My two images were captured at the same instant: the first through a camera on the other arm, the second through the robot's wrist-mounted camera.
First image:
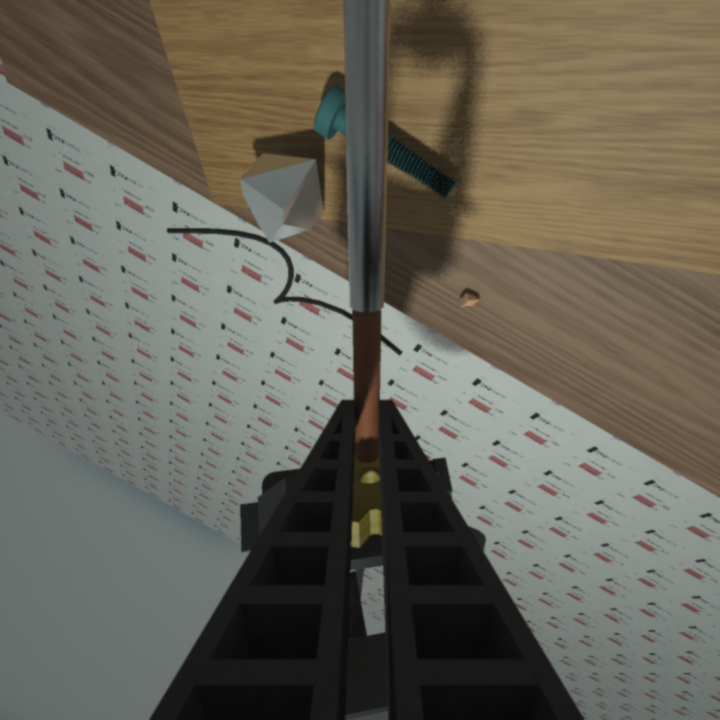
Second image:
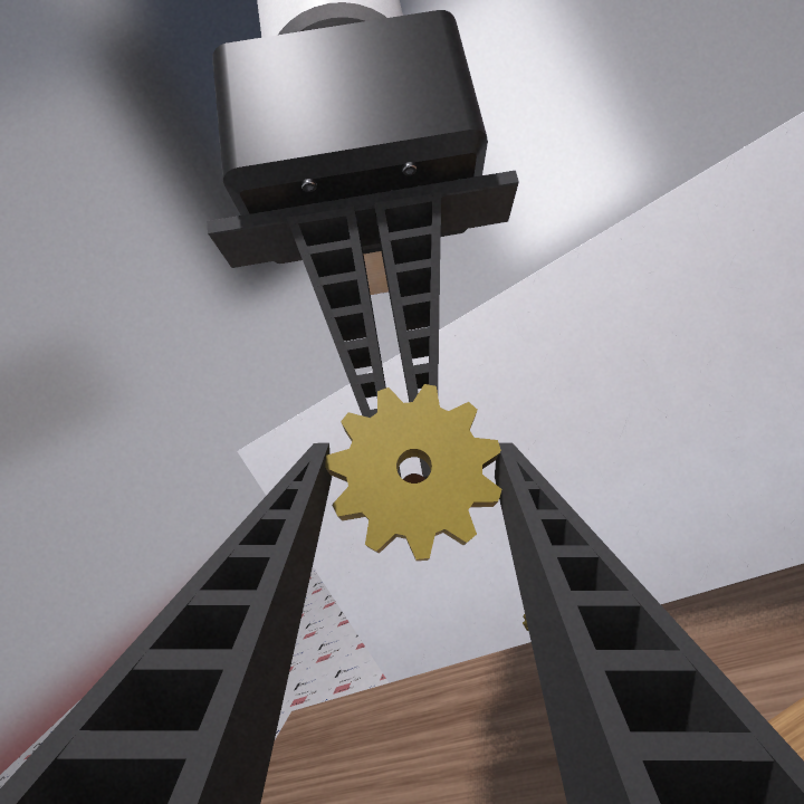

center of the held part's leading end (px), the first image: [368, 474]
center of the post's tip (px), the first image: [366, 457]
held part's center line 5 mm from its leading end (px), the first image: [369, 487]
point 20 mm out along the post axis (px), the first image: [366, 499]
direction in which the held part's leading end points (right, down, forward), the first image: [-0.03, -0.94, -0.34]
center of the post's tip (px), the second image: [414, 487]
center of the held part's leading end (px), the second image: [414, 473]
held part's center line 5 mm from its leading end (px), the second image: [414, 469]
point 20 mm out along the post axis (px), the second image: [414, 487]
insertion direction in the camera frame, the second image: [0.01, 0.18, 0.98]
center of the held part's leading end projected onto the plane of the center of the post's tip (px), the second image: [414, 473]
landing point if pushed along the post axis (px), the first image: [369, 465]

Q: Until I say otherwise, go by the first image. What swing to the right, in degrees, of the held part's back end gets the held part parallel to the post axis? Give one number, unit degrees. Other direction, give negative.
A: -2

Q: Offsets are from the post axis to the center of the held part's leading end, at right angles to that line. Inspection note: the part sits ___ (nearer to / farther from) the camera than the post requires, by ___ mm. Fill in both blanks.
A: Nearer to, 3.8 mm

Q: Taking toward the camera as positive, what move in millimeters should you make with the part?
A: -3.8 mm

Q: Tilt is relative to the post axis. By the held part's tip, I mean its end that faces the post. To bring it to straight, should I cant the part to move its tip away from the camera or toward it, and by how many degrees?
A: Tip toward the camera, 10°

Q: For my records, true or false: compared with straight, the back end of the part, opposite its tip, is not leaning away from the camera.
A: True
